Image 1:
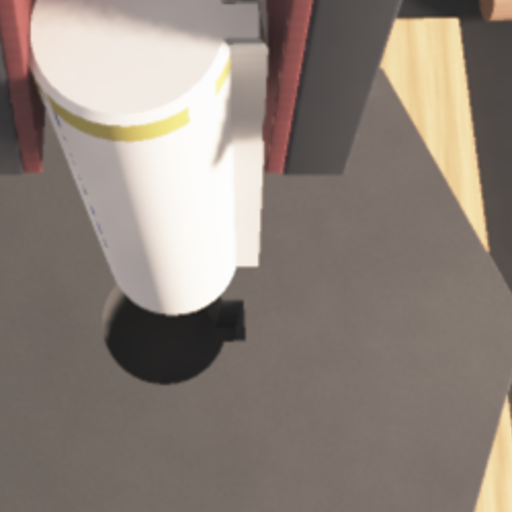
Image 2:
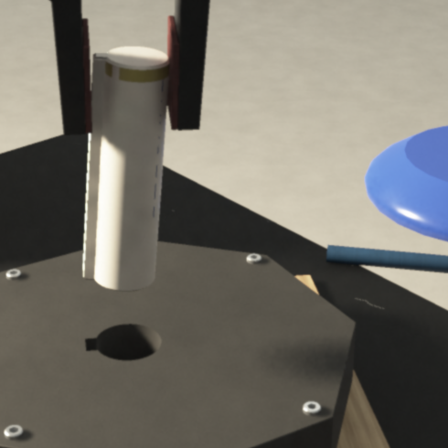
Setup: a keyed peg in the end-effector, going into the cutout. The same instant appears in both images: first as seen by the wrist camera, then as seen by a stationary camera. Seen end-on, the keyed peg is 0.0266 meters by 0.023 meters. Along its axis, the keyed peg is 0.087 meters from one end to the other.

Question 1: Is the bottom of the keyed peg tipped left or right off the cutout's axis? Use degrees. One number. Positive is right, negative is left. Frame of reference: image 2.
-4.2
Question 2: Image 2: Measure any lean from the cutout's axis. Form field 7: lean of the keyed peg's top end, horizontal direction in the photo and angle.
Right, 4.2°
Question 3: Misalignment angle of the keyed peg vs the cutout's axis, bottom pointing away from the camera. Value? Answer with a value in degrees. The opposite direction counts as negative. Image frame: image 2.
-0.7
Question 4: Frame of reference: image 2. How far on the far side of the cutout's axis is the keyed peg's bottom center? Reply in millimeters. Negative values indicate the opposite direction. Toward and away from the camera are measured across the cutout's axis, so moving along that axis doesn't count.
-5.2
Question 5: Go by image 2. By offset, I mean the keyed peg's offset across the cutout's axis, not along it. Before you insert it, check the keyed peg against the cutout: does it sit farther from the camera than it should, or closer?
Closer
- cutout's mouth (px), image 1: [164, 322]
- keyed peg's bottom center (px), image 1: [173, 253]
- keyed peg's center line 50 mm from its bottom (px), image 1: [152, 150]
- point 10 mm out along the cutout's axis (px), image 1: [165, 310]
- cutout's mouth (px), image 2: [128, 341]
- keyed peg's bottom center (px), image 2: [123, 277]
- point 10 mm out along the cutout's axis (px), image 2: [127, 319]
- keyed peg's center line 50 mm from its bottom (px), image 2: [131, 154]
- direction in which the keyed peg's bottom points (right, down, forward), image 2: [-0.07, 0.92, 0.38]
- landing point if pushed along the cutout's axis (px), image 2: [125, 349]
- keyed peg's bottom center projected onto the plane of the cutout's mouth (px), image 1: [170, 298]
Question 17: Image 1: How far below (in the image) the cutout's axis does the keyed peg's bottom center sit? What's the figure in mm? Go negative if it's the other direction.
-5.1
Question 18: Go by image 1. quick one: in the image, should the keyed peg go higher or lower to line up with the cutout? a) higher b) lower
b
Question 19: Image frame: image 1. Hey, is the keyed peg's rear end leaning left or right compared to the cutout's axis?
left
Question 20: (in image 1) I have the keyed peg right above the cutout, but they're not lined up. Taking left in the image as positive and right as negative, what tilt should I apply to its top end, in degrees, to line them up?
-4.3°
